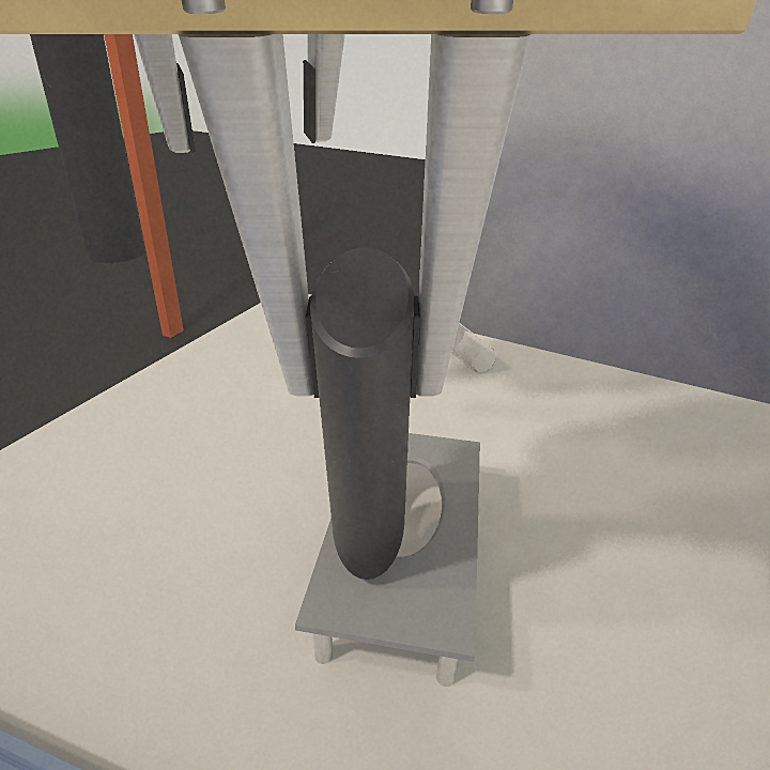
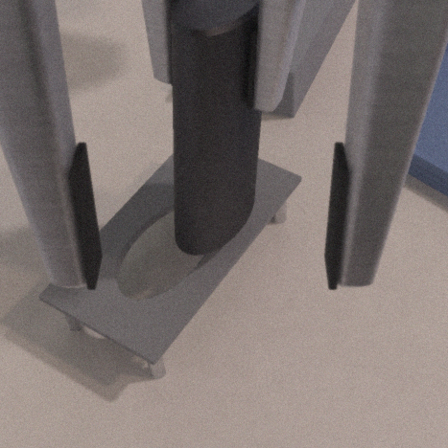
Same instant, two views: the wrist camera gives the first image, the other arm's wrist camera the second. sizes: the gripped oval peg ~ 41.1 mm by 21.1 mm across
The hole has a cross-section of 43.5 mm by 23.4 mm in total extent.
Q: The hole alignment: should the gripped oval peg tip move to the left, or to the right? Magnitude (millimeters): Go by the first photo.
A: Right, 10.9 mm

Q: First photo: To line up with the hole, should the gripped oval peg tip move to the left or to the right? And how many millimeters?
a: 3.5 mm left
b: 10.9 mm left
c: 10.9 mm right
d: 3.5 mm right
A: c

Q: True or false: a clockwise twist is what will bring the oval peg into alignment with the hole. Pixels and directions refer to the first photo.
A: True

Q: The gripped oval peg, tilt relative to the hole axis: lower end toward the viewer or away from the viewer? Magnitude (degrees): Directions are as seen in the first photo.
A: Away, 8.7°

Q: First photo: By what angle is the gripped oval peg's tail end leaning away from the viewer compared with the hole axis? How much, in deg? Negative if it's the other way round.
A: -8.7

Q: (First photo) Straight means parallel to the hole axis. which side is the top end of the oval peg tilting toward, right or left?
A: left

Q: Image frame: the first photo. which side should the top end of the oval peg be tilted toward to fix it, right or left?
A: right

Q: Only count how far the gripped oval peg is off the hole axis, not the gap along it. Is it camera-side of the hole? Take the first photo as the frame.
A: Yes.
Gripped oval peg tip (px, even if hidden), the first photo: (368, 517)
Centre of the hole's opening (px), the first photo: (405, 501)
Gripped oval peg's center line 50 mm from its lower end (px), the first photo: (365, 388)
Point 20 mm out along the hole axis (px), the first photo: (409, 452)
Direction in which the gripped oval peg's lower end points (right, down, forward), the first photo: [0.00, 0.76, 0.65]
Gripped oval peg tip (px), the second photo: (215, 215)
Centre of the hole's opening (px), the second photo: (167, 247)
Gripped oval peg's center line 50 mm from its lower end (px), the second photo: (220, 82)
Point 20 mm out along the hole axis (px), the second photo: (159, 206)
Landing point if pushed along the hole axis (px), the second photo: (216, 227)
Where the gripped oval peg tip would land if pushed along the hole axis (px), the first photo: (368, 532)

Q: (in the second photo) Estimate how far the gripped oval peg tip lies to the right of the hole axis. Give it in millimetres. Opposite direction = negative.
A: 16.9
